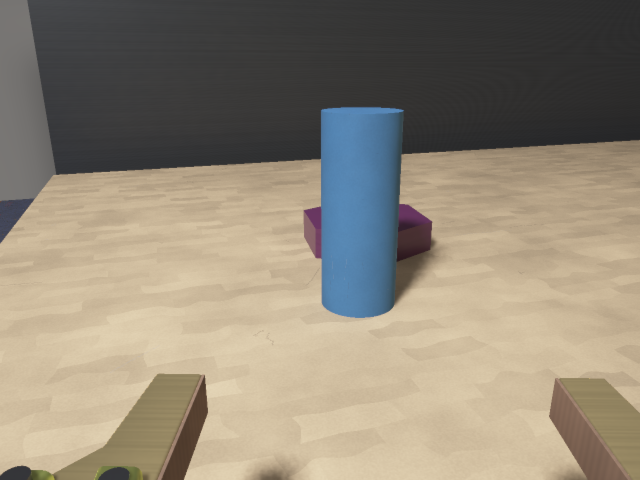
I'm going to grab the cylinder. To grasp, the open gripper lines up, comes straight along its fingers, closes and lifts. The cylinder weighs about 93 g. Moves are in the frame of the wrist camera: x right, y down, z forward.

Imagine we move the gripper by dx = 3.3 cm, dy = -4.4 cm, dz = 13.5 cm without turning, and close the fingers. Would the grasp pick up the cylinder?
No

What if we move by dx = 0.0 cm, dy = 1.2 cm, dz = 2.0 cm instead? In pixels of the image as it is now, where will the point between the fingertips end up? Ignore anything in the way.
(369, 417)
